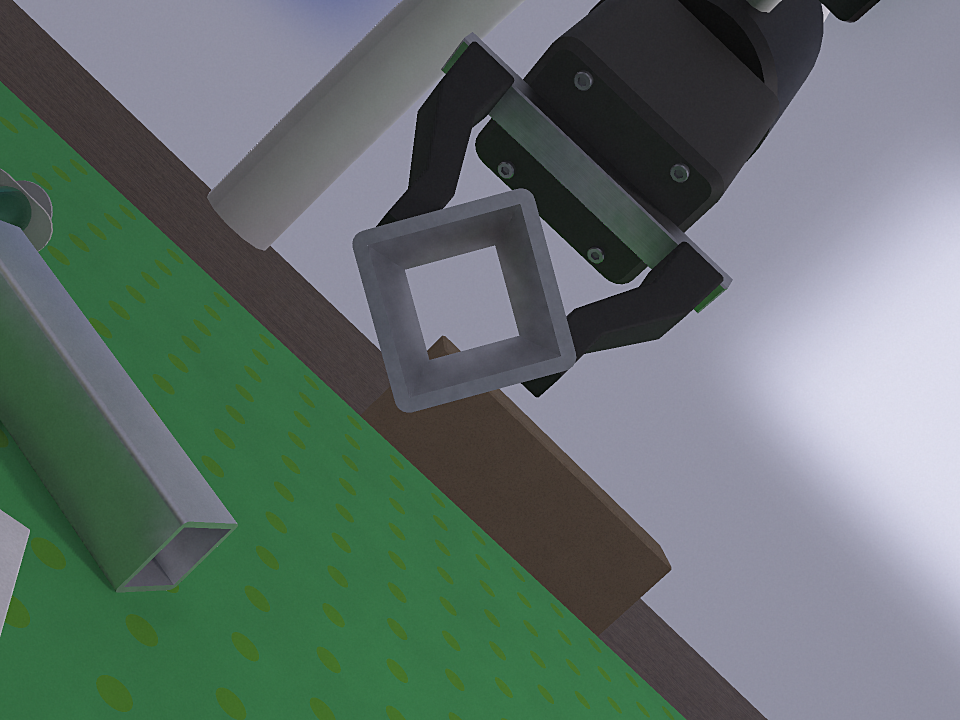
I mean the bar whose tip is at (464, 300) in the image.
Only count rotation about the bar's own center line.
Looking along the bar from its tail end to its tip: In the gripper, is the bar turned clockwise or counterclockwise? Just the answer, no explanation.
Counterclockwise
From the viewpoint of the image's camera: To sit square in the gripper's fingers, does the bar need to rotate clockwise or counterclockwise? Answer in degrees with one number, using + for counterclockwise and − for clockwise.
31.7
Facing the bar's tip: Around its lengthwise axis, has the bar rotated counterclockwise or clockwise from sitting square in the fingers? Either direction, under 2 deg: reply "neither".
Clockwise
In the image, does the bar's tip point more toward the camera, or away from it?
Toward
